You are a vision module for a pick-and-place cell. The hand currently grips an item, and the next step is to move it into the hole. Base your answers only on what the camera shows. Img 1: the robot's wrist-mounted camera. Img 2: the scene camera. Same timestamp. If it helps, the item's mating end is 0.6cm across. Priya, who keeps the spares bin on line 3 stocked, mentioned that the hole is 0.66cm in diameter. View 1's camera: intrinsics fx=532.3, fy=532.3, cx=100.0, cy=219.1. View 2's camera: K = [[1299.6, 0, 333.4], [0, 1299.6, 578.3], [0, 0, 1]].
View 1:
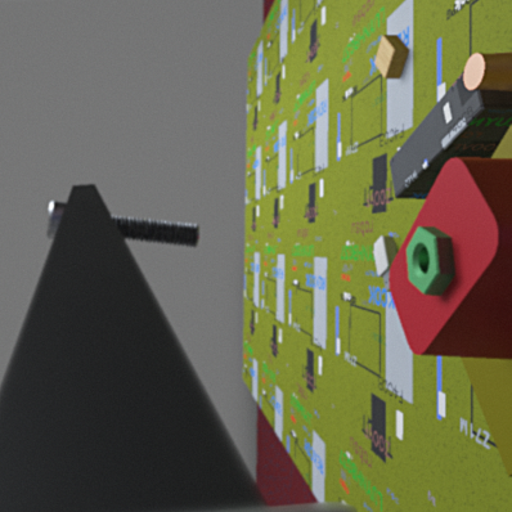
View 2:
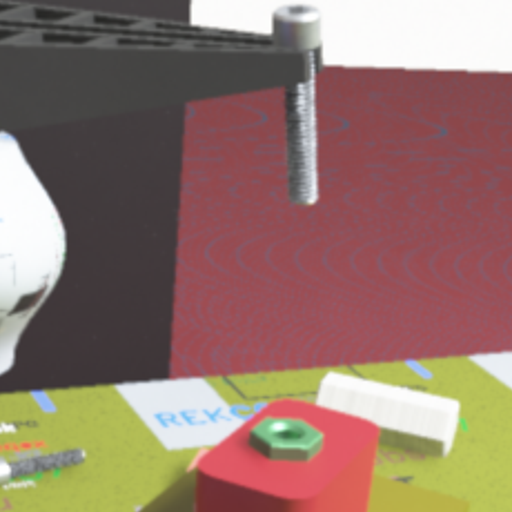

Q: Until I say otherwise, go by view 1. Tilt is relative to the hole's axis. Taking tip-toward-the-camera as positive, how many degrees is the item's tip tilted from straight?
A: -11 degrees

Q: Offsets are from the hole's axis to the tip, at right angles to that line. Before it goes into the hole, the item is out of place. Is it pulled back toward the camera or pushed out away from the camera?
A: Pulled back

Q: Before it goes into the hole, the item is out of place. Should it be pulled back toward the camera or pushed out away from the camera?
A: Pushed out

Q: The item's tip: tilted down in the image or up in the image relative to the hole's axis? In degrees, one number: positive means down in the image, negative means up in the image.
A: 5

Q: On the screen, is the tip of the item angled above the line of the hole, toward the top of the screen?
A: No
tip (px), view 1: (196, 236)
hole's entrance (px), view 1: (420, 260)
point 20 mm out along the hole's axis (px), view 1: (334, 257)
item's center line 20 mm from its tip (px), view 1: (116, 227)
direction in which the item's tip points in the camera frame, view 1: [0.99, 0.11, 0.08]
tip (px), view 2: (302, 199)
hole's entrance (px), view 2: (286, 431)
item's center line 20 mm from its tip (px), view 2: (299, 100)
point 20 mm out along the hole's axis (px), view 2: (296, 348)
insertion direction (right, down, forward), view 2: [-0.12, 0.85, 0.51]
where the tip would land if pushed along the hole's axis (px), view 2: (276, 441)
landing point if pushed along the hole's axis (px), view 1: (430, 242)

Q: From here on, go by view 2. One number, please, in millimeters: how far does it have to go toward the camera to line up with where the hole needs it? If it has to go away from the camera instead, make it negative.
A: -6.0 mm

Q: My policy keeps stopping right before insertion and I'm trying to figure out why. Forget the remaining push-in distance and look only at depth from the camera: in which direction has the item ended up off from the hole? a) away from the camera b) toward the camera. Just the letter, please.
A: b

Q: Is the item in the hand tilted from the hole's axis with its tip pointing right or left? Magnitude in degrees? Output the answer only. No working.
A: 8 degrees right

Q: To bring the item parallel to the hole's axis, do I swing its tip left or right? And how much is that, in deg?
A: 8 degrees left
